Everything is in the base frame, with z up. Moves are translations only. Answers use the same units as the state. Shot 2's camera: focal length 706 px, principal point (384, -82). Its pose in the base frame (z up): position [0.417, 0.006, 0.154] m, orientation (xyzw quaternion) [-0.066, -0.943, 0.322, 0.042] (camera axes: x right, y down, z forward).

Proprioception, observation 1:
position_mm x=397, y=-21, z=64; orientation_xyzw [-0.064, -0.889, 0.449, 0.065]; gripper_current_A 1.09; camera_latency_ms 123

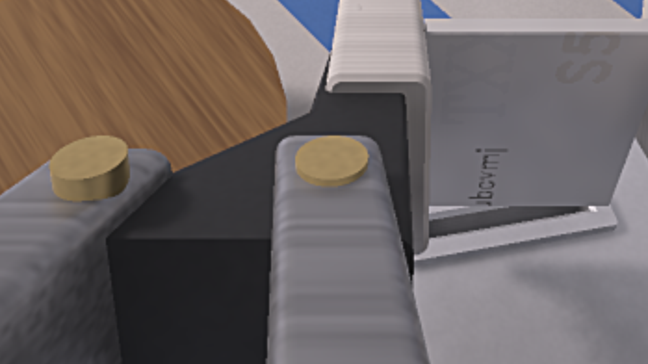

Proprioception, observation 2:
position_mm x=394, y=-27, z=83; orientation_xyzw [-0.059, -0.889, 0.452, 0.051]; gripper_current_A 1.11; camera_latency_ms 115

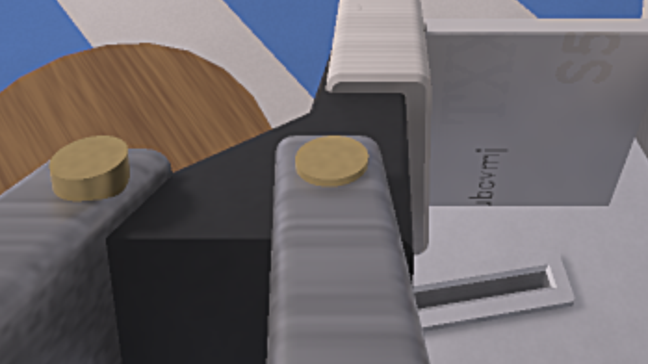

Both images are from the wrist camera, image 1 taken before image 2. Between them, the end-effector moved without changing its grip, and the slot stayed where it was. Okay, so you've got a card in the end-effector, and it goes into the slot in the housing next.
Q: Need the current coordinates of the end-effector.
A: x=394, y=-27, z=83
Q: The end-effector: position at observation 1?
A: x=397, y=-21, z=64
